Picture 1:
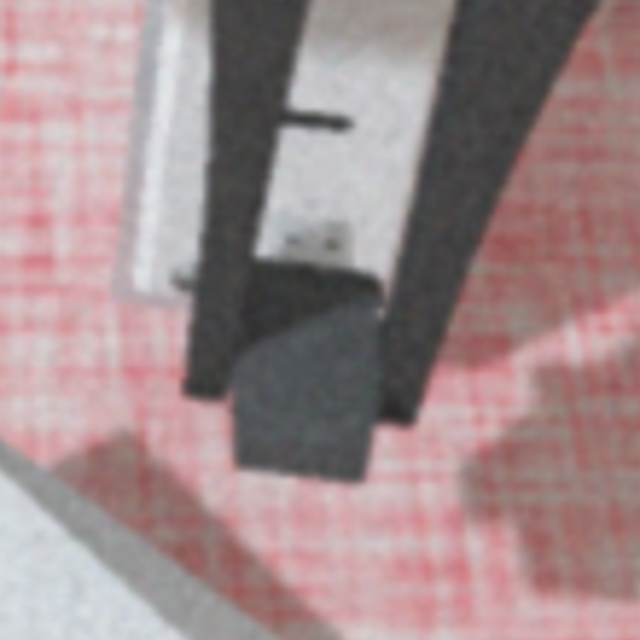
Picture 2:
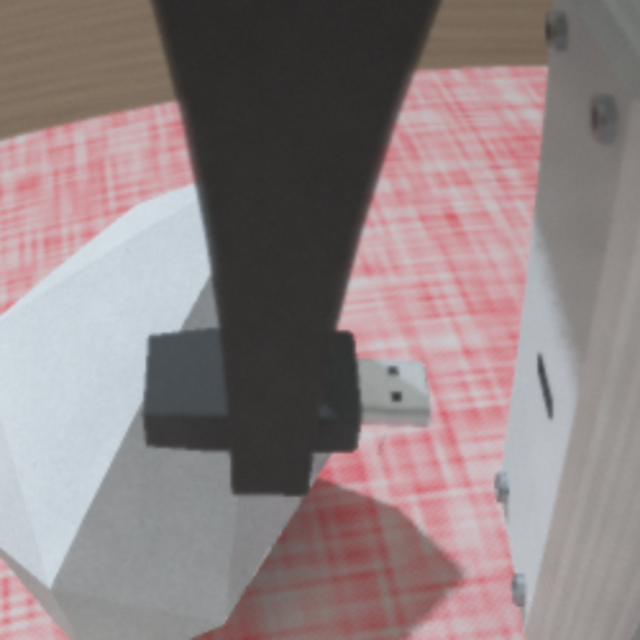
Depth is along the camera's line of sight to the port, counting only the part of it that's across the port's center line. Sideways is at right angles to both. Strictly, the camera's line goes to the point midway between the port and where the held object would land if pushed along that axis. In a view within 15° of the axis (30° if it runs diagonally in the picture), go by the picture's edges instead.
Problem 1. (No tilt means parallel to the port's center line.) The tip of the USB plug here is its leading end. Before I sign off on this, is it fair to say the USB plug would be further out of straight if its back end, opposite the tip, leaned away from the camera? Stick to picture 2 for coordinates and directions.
No

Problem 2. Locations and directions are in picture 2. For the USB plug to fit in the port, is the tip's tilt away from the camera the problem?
Yes

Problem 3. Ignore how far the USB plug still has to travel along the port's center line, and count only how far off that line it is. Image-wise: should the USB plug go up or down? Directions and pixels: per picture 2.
Up

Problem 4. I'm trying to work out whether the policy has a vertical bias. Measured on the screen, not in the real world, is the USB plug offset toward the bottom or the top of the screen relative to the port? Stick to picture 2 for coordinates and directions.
Bottom

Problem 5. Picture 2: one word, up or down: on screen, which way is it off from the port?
down

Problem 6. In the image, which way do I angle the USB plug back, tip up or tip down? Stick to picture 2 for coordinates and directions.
Tip up
